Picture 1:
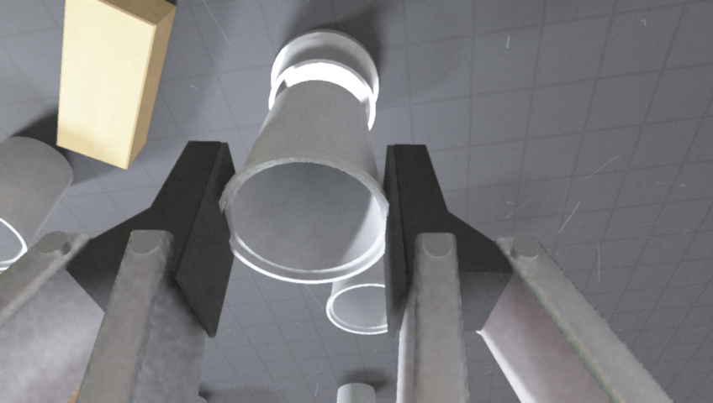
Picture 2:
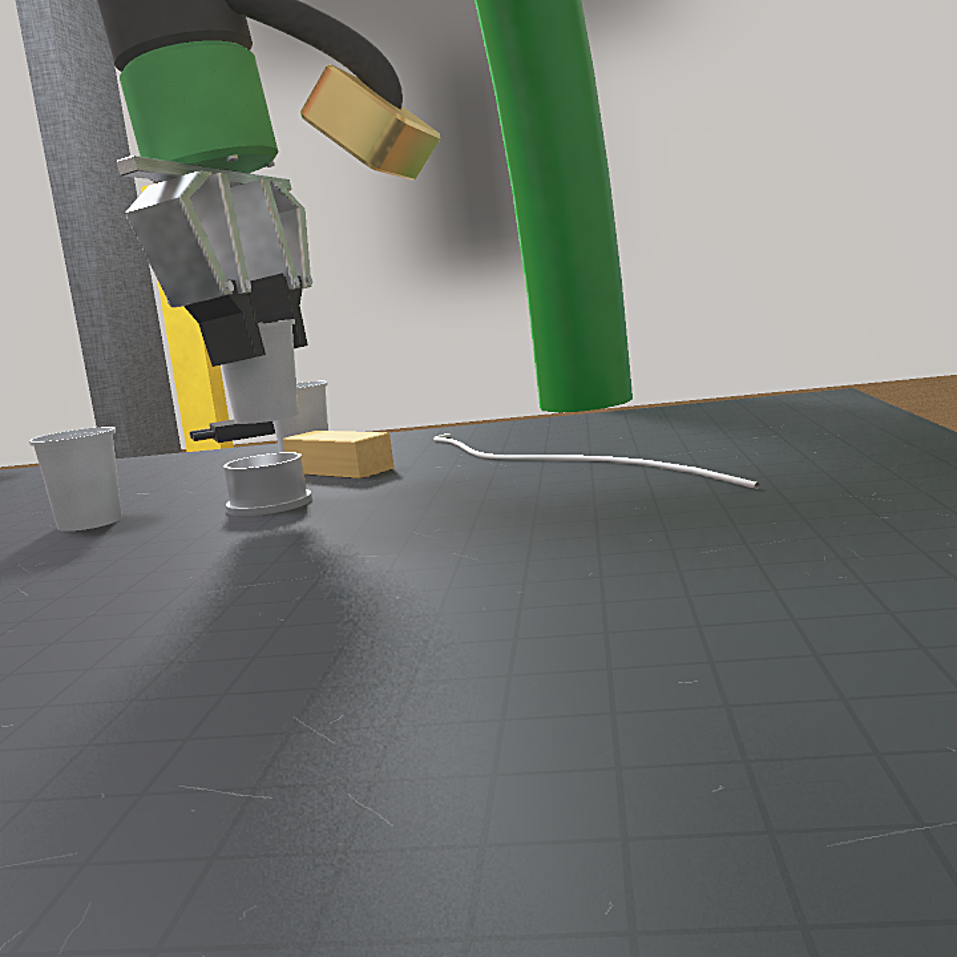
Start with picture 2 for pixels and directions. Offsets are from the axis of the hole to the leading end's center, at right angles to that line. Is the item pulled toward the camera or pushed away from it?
pulled
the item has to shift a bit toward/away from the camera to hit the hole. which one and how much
away, 2.9 mm
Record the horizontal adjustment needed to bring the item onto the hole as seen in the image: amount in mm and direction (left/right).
5.0 mm left
